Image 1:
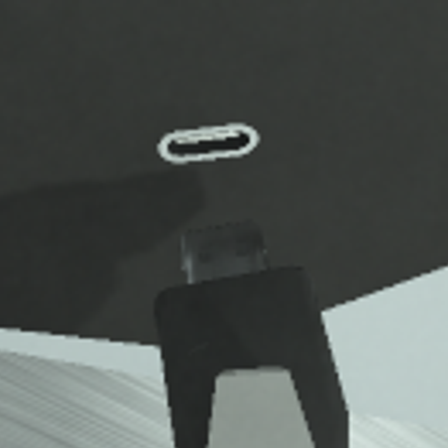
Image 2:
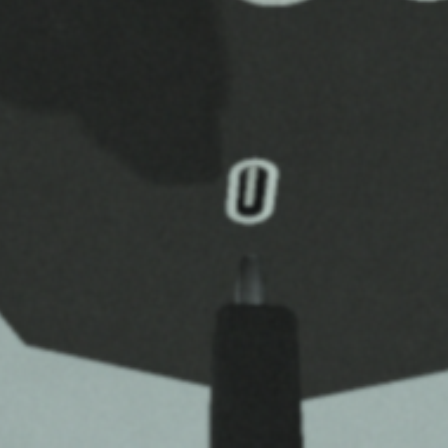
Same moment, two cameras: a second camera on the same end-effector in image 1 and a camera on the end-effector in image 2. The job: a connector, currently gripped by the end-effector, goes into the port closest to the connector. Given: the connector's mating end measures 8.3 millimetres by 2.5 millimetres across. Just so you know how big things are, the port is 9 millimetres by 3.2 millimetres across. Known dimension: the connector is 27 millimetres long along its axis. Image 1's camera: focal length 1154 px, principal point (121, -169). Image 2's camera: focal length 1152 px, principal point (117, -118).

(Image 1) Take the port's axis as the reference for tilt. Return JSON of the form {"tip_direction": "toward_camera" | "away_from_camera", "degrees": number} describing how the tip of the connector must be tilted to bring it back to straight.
{"tip_direction": "away_from_camera", "degrees": 4}
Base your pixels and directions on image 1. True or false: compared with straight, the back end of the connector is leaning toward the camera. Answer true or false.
false
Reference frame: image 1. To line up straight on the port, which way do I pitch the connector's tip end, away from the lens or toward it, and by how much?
Away from the lens, 4°
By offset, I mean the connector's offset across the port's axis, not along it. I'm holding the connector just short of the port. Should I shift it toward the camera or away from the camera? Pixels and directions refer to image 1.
I should shift it toward the camera.
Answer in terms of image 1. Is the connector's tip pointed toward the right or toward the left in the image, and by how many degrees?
Toward the left, 4°
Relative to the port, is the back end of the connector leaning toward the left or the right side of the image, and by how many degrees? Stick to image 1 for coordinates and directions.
Toward the right side, 4 degrees
